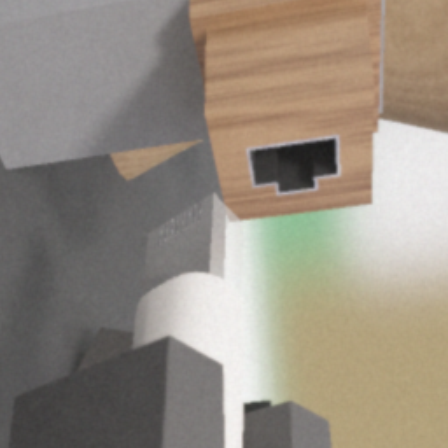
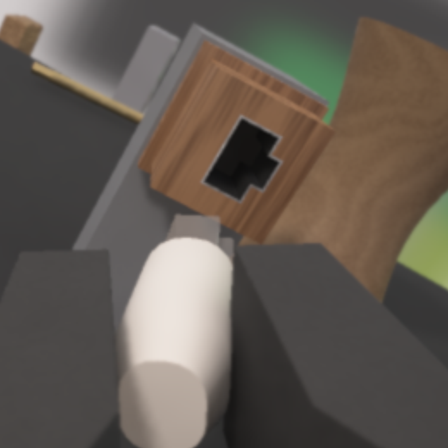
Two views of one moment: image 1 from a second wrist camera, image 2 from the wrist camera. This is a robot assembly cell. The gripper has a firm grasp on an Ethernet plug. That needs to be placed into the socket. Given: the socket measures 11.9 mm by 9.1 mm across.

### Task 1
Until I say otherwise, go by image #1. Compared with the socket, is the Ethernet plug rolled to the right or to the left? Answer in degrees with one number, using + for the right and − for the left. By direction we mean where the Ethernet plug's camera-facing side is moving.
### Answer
-28

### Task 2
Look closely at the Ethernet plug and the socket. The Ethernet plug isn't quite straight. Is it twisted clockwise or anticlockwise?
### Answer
anticlockwise

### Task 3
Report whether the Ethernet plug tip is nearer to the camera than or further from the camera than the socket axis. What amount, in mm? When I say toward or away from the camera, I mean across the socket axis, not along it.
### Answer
1.0 mm further

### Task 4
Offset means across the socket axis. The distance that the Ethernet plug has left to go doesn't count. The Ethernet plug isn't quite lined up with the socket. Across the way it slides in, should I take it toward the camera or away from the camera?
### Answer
toward

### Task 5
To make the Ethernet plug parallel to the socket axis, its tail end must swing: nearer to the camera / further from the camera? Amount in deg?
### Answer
8° further

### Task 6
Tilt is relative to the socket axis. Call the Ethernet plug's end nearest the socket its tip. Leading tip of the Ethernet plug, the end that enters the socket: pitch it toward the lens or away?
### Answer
Toward the lens

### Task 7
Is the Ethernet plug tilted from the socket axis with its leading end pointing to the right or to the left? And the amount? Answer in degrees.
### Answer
1° right

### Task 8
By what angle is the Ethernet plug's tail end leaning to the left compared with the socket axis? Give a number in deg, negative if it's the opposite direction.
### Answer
1
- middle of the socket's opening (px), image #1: (294, 162)
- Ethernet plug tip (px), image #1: (195, 227)
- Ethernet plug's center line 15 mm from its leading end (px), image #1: (189, 308)
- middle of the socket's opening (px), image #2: (240, 160)
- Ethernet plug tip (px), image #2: (196, 251)
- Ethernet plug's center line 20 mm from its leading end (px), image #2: (185, 302)
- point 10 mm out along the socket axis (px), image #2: (248, 176)
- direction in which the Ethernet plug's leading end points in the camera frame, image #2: [0.21, -0.28, 0.94]
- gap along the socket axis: 10.0 mm
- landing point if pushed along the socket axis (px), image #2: (193, 229)
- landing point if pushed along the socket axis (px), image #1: (196, 172)

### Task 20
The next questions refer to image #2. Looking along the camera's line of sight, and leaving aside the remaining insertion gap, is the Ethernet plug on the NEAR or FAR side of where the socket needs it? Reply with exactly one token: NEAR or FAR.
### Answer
FAR

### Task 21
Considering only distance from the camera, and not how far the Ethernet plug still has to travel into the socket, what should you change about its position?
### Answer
Move it closer to the camera
